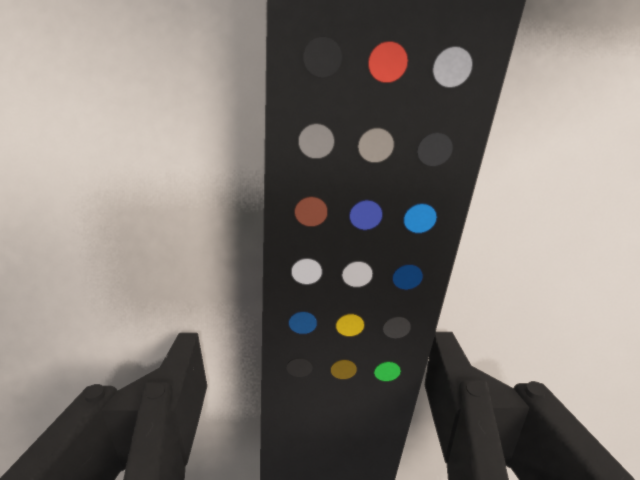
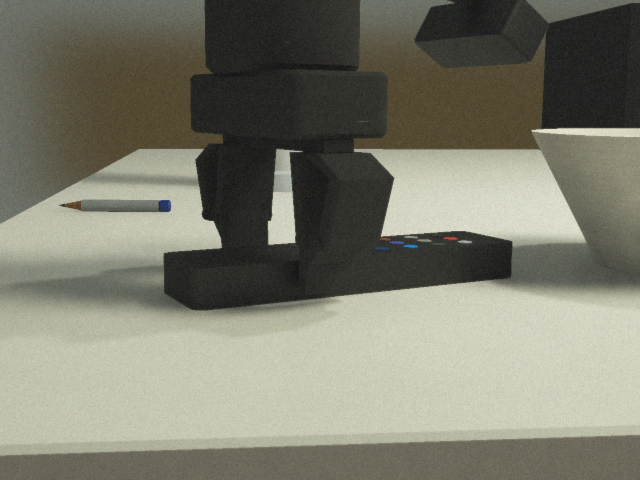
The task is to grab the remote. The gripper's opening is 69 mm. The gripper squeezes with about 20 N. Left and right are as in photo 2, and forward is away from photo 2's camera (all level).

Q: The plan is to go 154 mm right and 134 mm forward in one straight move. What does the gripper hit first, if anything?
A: The remote
